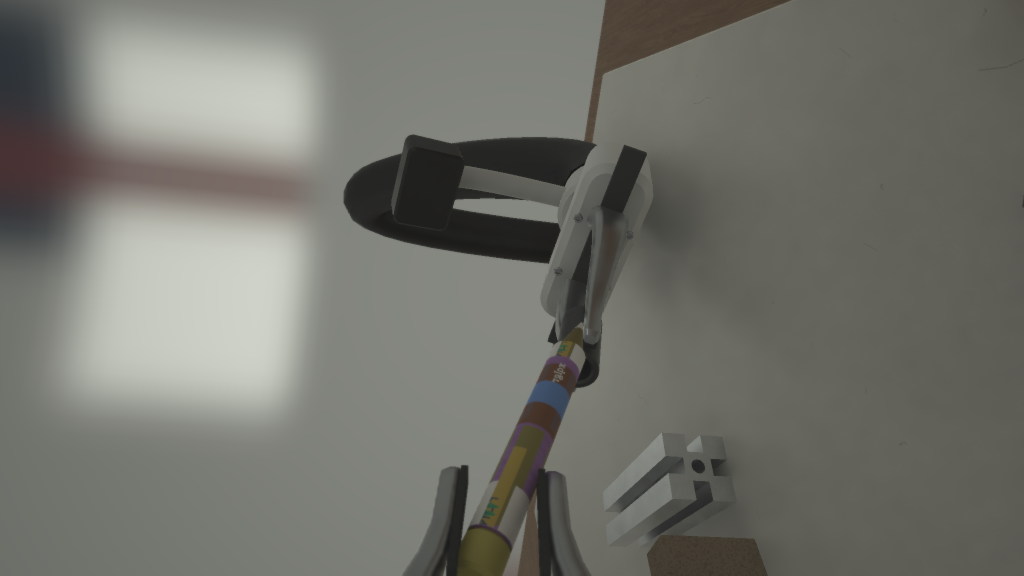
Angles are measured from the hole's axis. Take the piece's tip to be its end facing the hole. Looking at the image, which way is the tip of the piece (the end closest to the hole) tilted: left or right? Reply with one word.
right
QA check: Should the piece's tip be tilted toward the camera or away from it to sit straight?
The tip should be tilted 6.3° away from the camera.
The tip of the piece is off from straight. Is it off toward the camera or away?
toward
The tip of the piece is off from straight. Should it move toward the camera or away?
away
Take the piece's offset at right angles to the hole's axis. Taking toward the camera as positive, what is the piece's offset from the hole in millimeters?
27 mm
